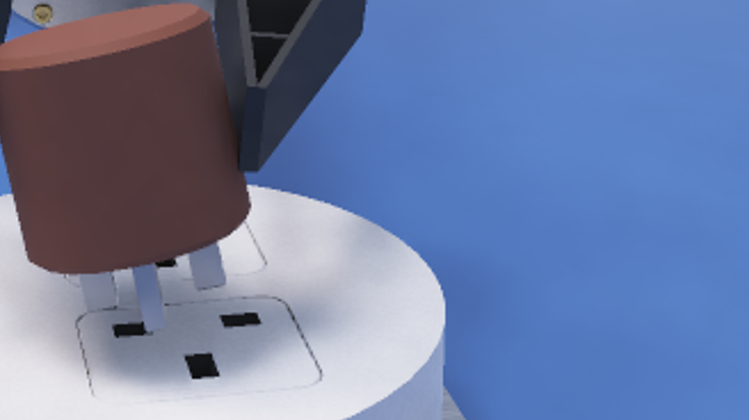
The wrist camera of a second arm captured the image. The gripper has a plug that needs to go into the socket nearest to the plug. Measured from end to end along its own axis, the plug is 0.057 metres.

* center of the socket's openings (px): (195, 347)
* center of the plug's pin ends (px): (157, 312)
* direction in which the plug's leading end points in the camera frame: [0.22, 0.97, 0.14]
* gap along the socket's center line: 8 mm
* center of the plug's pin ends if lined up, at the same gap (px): (194, 311)
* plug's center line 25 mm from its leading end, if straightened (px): (154, 193)
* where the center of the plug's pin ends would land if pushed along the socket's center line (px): (158, 347)

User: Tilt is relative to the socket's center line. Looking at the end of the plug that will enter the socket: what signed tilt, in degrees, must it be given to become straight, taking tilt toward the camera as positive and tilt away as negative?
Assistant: -9°

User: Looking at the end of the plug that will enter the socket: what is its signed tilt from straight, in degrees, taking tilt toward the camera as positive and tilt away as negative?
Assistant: 9°

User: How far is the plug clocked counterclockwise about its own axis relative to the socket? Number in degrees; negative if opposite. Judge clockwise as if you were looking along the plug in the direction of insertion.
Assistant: -8

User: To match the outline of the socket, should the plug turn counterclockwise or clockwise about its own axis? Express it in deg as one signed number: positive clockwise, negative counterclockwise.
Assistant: -8

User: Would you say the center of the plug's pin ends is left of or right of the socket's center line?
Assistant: left

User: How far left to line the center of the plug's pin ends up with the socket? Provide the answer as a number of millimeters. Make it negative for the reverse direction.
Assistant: -7

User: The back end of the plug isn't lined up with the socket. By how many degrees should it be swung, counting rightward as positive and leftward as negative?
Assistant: +11°
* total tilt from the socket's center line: 14°
